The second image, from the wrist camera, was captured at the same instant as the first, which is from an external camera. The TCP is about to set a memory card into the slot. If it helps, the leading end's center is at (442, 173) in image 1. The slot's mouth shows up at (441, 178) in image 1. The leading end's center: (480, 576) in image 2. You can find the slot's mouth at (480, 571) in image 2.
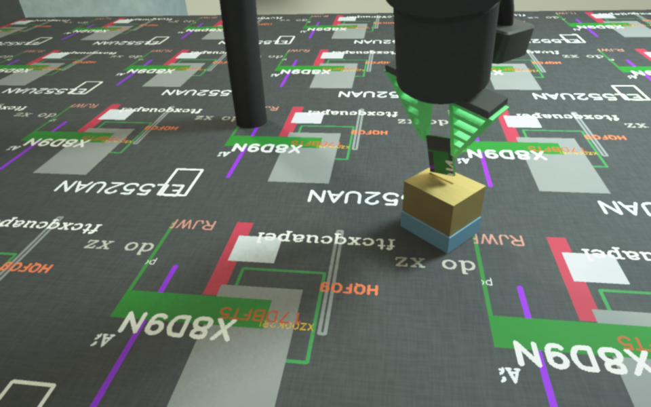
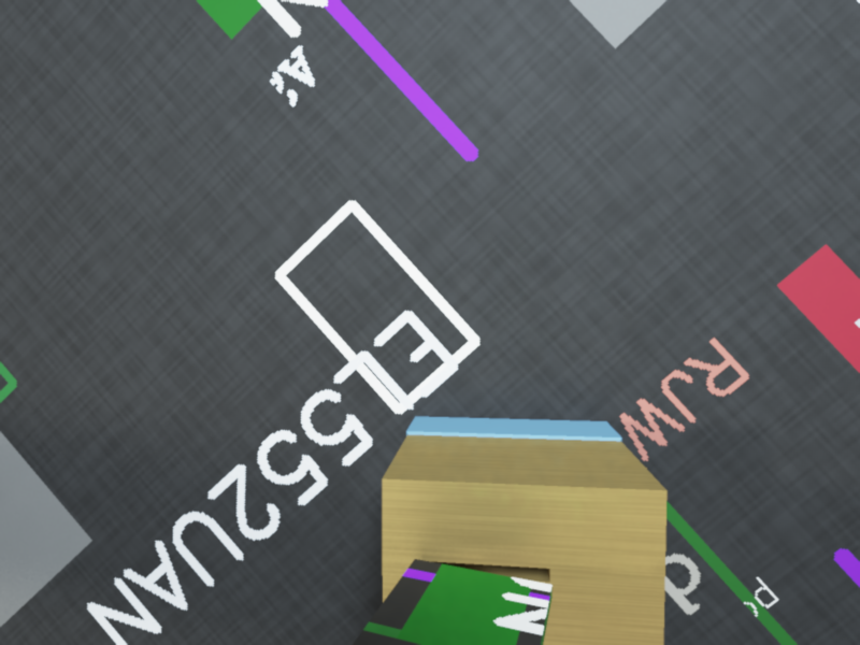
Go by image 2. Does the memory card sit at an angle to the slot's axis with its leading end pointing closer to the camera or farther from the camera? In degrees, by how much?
closer, 1°
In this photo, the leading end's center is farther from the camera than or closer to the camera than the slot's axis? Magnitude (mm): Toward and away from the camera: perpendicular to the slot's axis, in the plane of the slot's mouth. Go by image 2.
closer, 1.2 mm
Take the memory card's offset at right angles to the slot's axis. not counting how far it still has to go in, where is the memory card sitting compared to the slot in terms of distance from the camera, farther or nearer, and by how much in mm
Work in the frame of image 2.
nearer, 1.2 mm
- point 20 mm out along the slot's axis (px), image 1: (443, 156)
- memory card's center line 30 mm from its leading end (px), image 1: (438, 138)
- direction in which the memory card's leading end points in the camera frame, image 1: [0.19, 0.89, 0.40]
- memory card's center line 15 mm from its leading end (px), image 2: (455, 632)
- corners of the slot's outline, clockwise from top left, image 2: (413, 560), (549, 568), (549, 582), (413, 573)
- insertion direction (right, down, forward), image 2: [0.11, -0.04, 0.99]
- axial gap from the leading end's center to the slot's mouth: 3.9 mm
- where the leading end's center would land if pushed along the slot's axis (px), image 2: (480, 564)
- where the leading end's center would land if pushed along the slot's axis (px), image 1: (442, 177)
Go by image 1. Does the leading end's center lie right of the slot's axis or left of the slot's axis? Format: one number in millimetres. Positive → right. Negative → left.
0.8
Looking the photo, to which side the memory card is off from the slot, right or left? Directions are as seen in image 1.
Right
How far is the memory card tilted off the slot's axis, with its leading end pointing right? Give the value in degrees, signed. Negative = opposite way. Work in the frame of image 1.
11
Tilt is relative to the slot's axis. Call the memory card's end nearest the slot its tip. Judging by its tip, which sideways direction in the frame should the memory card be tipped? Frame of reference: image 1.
Left
